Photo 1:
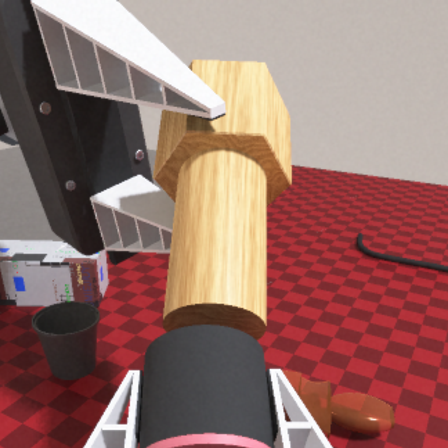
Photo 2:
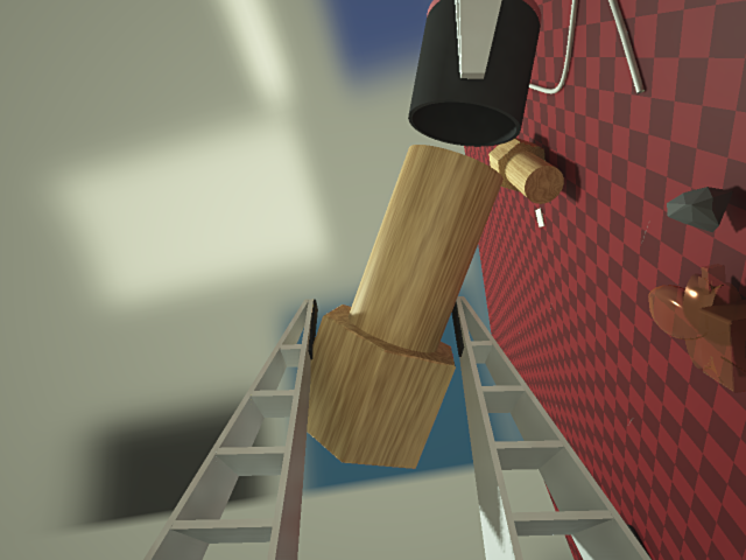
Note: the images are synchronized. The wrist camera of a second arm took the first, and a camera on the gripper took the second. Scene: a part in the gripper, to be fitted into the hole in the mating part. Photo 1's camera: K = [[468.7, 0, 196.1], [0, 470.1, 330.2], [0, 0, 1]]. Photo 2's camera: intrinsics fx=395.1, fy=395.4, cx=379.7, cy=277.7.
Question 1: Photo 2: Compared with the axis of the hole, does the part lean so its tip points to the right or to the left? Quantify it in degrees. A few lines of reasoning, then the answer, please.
Tip at (455, 164)
50 mm back along its center line: (401, 309)
If it were straight, that would be at (426, 318)
The difference has a component of 26.8 px to the left
At about 3.06 px/mm, that's 26.8 / 3.06 = 8.8 mm
Its rear end leans asin(8.8 / 50) = 10° that way, so its tip points to the right
So: 10° right
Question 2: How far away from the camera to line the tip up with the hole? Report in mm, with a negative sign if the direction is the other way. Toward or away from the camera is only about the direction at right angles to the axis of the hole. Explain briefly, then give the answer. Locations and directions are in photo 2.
Photo 2: tip at (455, 164), hole at (462, 126)
Photo 1: tip at (214, 328), hole at (204, 359)
Let g be the gap along the axis, d the offset away from photo 2's camera, and s the offset to the right in photo 2
s ≈ -0.1 mm
In photo 2 it looks 11.7 mm out along the axis: 0.93 g + 0.37 d = 11.7
In photo 1 it looks 3.2 mm across the axis (right is positive): 1.0 d - 0.05 s = 3.2
Solving: g = 11.3 mm, d = 3.2 mm
So: -3.2
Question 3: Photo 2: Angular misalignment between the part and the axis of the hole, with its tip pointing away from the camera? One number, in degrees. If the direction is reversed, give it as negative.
-4
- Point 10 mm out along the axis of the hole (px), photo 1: (203, 331)
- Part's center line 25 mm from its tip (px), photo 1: (217, 259)
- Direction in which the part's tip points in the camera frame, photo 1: [-0.06, 0.90, -0.43]
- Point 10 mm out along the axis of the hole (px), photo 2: (456, 157)
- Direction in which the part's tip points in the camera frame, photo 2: [0.34, -0.93, -0.11]
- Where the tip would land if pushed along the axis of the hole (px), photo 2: (461, 130)
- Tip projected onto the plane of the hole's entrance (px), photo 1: (215, 359)
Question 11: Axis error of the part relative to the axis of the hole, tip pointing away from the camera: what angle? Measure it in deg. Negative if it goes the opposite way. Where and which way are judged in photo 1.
10
